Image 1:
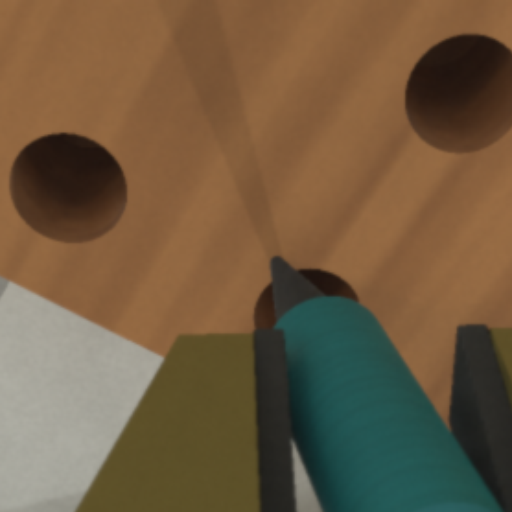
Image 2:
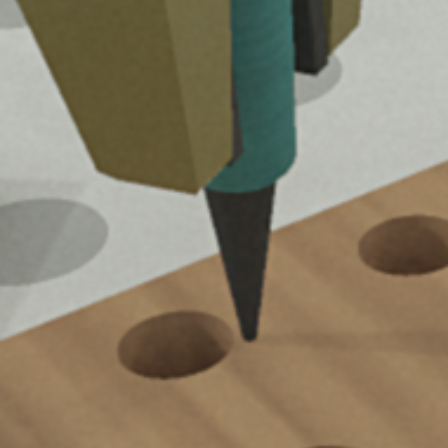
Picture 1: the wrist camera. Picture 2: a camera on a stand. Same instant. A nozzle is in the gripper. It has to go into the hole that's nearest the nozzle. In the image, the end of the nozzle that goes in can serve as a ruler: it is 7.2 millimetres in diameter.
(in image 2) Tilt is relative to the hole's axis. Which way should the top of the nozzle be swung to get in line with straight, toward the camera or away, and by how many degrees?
Away from the camera, 12°
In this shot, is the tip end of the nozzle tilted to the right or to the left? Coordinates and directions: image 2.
It's tilted to the left.
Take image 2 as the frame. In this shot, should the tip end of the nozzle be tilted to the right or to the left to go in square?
It should be tilted to the right.
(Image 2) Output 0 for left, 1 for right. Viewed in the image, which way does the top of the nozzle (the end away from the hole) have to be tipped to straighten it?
0
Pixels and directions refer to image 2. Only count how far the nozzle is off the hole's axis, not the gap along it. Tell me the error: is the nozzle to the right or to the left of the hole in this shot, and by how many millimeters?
To the right, 6.9 millimeters
